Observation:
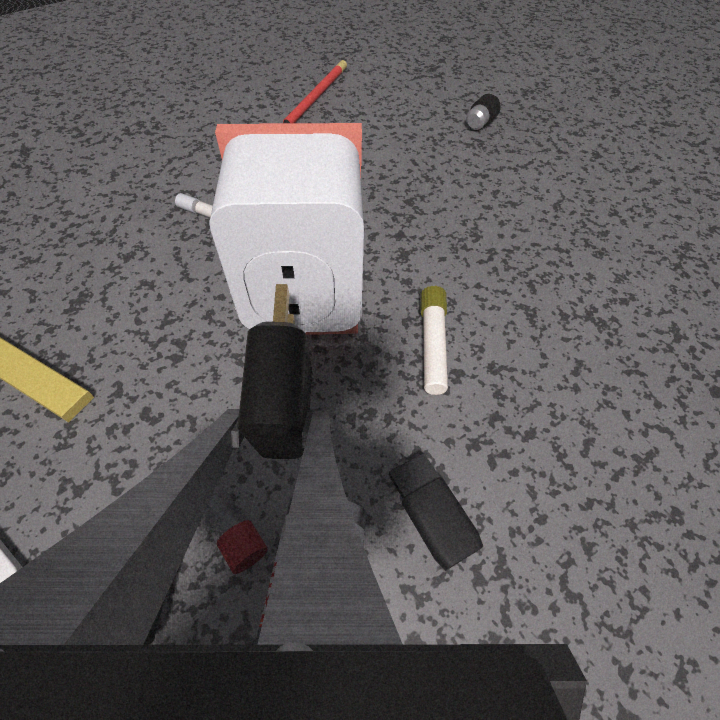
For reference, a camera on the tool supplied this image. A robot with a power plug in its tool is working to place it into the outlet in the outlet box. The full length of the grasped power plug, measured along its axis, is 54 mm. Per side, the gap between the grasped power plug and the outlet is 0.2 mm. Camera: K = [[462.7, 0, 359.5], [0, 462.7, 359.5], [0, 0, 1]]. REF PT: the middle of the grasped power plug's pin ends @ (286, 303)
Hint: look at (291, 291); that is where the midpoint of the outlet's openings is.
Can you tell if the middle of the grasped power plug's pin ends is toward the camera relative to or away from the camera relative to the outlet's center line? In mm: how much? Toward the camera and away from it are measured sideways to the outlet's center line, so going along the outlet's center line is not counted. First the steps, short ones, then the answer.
Tip at (286, 303), outlet at (291, 291)
Gap along the axis ≈ 13.1 mm
Pushed straight in, it lands at (287, 277)
Its miss has a component of 13.9 px toward the camera
Scale that way ≈ 1.74 px/mm
Offset = 13.9 / 1.74 = 8.0 mm
Answer: Toward, 8.0 mm
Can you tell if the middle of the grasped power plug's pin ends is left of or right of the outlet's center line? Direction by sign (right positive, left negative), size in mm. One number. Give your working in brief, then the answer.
Tip at (286, 303), outlet at (291, 291)
Gap along the axis ≈ 13.1 mm
Pushed straight in, it lands at (287, 277)
Its miss has a component of 4.1 px left
Scale that way ≈ 2.56 px/mm
Offset = 4.1 / 2.56 = 1.6 mm
Answer: -1.6
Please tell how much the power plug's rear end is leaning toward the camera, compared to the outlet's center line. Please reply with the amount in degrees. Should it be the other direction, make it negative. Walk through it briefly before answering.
Tip at (286, 303)
50 mm back along its center line: (276, 436)
If it were straight, that would be at (278, 425)
The difference has a component of 13.5 px away from the camera
At about 1.33 px/mm, that's 13.5 / 1.33 = 10.2 mm
Its rear end leans asin(10.2 / 50) = 12° that way, so its tip points toward the camera
Answer: -12
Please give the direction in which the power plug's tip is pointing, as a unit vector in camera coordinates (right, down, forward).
[0.01, -0.93, 0.38]
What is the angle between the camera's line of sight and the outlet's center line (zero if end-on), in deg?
48°
